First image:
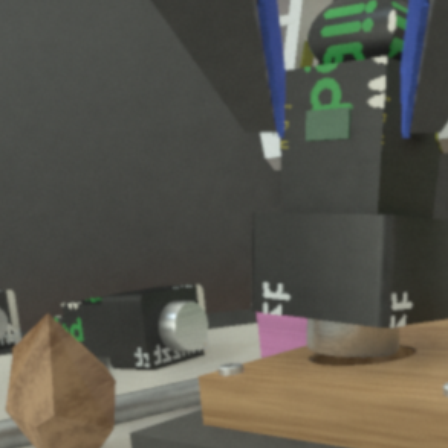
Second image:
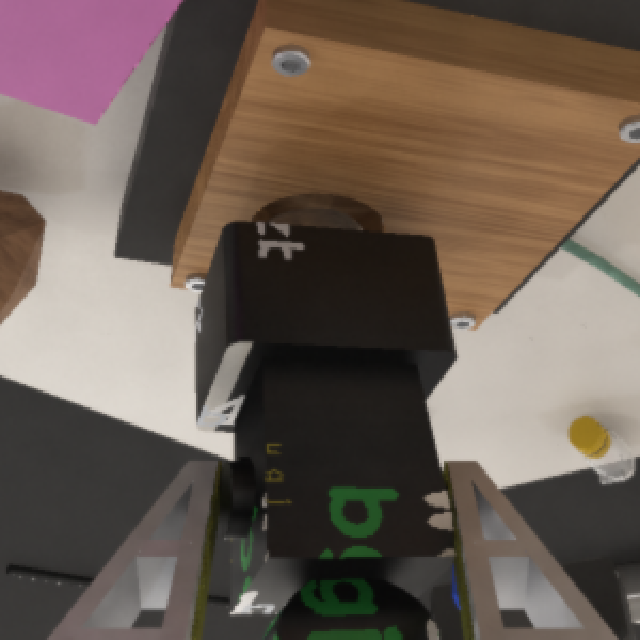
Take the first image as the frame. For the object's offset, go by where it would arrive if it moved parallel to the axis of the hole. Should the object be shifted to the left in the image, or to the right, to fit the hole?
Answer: It should be shifted to the right.
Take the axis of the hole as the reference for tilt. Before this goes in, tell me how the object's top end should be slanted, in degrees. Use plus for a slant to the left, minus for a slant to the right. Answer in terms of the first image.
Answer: +6.9°
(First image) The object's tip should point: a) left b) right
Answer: b
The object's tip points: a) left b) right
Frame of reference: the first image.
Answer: a
